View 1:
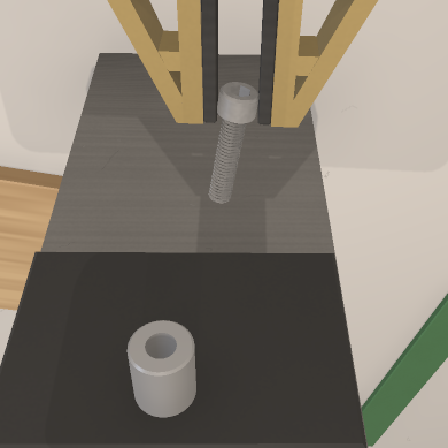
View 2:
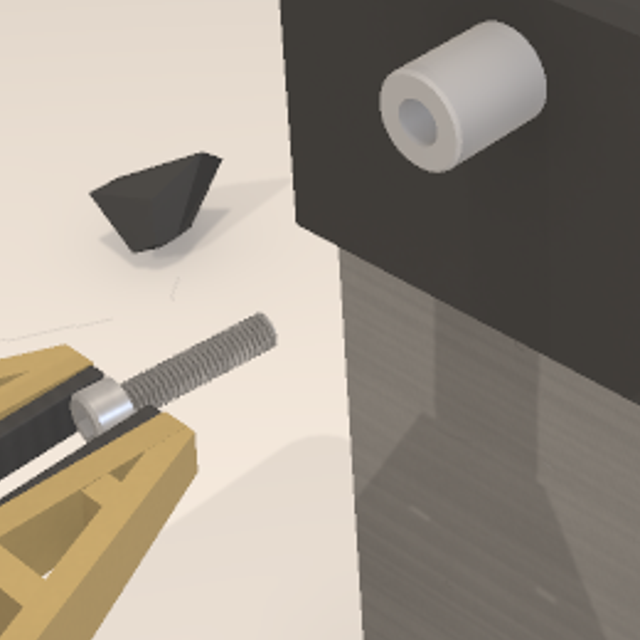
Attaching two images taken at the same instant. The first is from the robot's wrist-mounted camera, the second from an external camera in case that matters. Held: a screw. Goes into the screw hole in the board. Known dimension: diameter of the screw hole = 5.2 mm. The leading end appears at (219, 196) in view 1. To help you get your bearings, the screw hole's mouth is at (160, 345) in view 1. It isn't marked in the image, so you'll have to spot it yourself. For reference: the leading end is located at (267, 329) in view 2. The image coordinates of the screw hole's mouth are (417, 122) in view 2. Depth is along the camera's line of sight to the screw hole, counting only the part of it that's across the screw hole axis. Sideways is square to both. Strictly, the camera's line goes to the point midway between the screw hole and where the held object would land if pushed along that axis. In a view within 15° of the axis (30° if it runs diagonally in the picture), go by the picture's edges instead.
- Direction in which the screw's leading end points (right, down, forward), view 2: [0.75, -0.37, 0.55]
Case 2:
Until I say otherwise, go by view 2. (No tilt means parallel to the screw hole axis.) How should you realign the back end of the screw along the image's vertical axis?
Tilt it down
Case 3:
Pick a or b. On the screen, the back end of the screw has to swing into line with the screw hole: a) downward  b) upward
a
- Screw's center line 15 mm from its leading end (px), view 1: (233, 123)
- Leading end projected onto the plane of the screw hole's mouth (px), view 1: (219, 249)
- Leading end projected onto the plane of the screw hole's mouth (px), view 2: (359, 270)
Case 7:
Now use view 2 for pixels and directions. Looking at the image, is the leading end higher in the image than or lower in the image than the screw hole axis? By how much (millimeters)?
9.6 mm lower
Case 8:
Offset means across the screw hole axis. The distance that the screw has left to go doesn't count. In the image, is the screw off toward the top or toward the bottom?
Bottom
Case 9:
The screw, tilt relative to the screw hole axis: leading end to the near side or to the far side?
Near side
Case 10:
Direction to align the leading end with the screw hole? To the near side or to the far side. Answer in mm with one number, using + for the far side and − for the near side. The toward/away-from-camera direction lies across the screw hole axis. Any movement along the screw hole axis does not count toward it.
-21.8
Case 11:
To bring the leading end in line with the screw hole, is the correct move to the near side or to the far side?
Near side
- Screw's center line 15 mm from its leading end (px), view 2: (138, 396)
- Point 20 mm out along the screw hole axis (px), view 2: (266, 211)
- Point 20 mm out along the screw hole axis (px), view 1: (151, 261)
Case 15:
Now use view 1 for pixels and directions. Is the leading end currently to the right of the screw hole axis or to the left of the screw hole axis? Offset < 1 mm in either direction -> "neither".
Right
